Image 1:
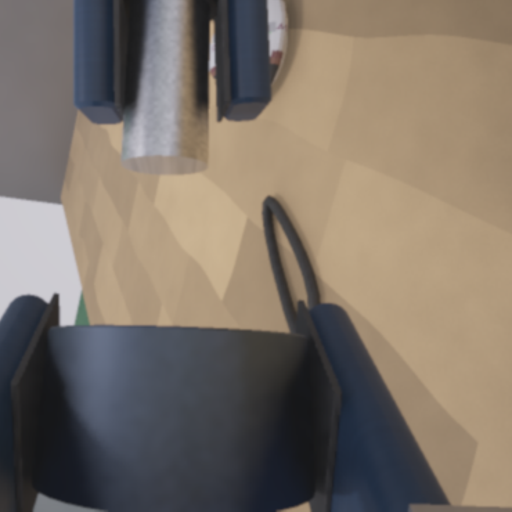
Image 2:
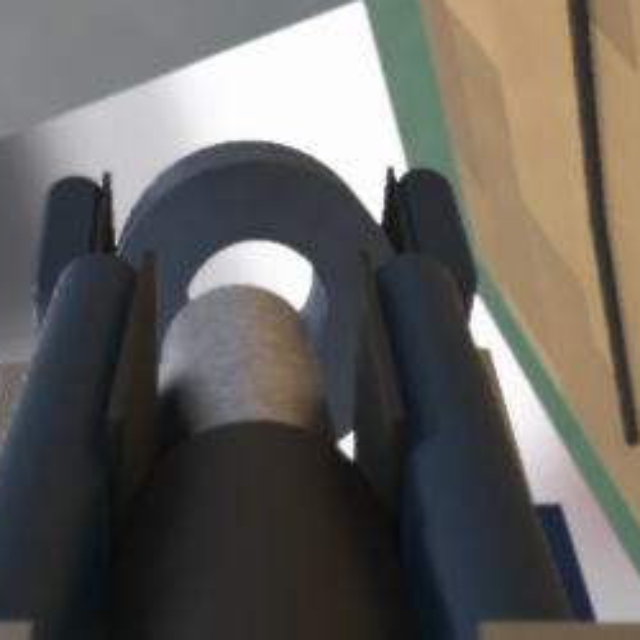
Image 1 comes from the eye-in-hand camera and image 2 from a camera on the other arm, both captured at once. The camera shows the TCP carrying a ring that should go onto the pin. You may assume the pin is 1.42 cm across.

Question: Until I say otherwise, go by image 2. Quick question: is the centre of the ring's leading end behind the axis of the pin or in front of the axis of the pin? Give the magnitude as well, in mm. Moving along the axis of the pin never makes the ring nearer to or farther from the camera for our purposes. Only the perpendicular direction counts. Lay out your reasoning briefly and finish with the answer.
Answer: Image 2: leading end at (256, 314), pin at (238, 359)
Image 1: leading end at (177, 333), pin at (164, 165)
Let g be the gap along the axis, d the offset away from image 2's camera, and s the offset to the right in image 2
s ≈ 2.3 mm
In image 2 it looks 4.7 mm out along the axis: 0.41 g - 0.91 d + 0.02 s = 4.7
In image 1 it looks 23.3 mm out along the axis: 0.97 g - 0.22 d + 0.01 s = 23.3
Solving: g = 25.4 mm, d = 6.3 mm
So: 6.3 mm behind
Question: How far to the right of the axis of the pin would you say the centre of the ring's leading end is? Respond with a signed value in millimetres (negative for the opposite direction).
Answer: 2.3
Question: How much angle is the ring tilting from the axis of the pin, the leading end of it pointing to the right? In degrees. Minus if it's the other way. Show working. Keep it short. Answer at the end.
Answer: Leading end at (256, 314)
10 mm back along its center line: (251, 290)
If it were straight, that would be at (252, 283)
The difference has a component of 1.1 px to the left
At about 7.97 px/mm, that's 1.1 / 7.97 = 0.1 mm
Its back end leans asin(0.1 / 10) = 1° that way, so its leading end points to the right
So: 1
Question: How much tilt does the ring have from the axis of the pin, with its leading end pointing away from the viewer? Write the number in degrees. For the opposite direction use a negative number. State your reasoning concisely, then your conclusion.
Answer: Leading end at (256, 314)
10 mm back along its center line: (251, 290)
If it were straight, that would be at (252, 283)
The difference has a component of 7.4 px away from the viewer
At about 7.81 px/mm, that's 7.4 / 7.81 = 0.9 mm
Its back end leans asin(0.9 / 10) = 5° that way, so its leading end points toward the viewer
So: -5
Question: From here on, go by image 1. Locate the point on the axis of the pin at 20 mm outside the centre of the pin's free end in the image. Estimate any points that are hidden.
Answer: (160, 293)
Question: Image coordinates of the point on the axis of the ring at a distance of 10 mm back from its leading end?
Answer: (175, 412)
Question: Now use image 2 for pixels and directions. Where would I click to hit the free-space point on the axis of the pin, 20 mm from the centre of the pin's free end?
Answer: (232, 280)
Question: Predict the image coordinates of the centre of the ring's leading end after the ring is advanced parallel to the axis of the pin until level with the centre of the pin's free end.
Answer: (270, 423)
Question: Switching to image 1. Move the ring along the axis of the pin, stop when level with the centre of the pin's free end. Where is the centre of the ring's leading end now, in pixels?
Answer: (182, 157)
